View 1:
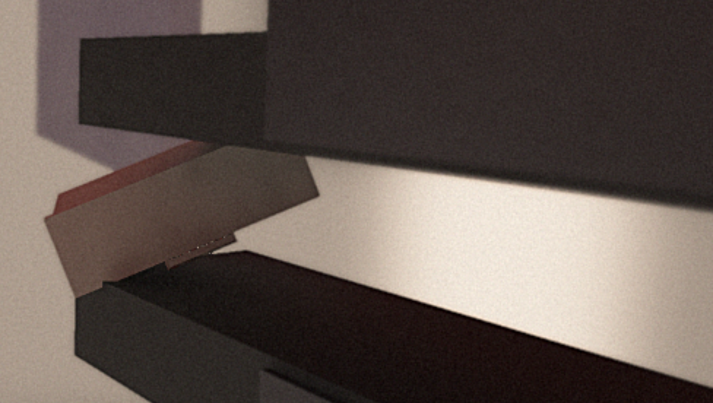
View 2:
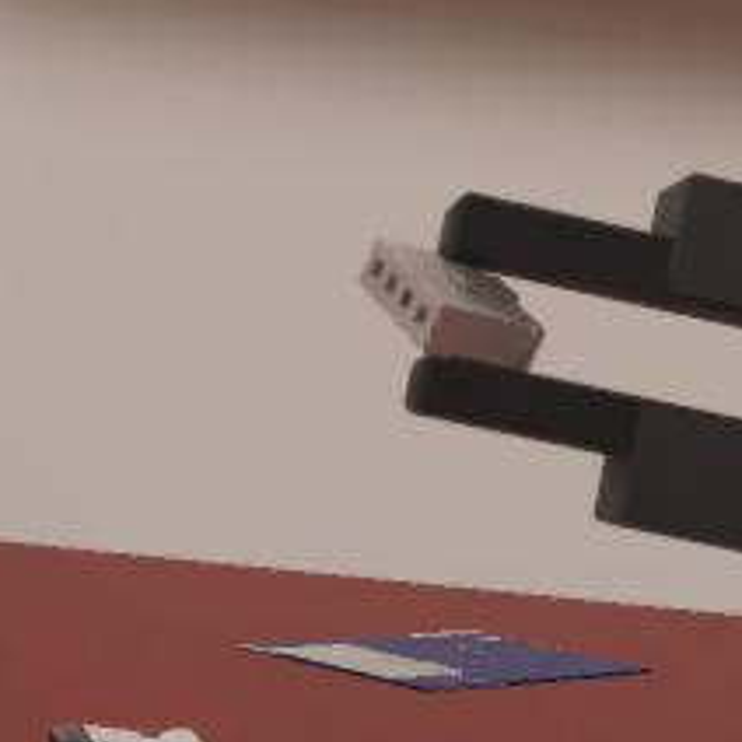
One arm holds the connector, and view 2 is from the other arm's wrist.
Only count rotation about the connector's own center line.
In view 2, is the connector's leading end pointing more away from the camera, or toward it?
Toward
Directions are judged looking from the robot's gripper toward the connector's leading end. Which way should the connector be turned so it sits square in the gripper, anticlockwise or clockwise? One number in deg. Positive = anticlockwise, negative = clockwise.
-23
